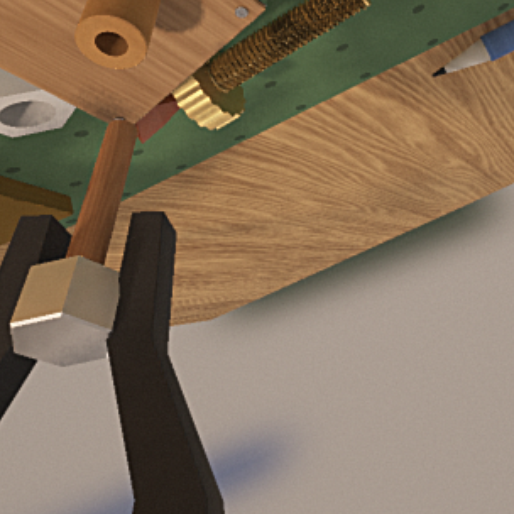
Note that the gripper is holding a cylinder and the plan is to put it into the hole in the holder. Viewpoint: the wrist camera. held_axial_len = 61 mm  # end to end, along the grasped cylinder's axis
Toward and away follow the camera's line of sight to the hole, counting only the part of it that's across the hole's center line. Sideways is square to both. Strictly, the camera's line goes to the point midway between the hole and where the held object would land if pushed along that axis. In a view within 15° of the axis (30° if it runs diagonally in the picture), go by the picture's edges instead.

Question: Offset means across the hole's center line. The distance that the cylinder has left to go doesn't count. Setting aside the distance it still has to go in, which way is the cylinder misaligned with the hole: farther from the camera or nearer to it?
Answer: Farther
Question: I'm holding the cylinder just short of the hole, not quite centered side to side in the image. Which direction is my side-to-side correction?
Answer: Leftward.
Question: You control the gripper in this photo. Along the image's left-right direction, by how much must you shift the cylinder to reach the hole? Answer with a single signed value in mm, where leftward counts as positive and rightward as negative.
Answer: +8.7 mm
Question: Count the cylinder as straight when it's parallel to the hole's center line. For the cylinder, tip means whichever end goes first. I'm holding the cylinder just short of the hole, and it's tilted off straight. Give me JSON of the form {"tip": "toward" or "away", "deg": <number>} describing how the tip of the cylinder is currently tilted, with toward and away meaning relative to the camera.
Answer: {"tip": "away", "deg": 7.1}
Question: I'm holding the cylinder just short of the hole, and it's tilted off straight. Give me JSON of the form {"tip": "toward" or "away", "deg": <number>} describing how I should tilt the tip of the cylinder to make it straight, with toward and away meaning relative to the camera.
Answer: {"tip": "toward", "deg": 7.1}
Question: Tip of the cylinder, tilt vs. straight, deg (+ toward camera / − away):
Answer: -7.1°
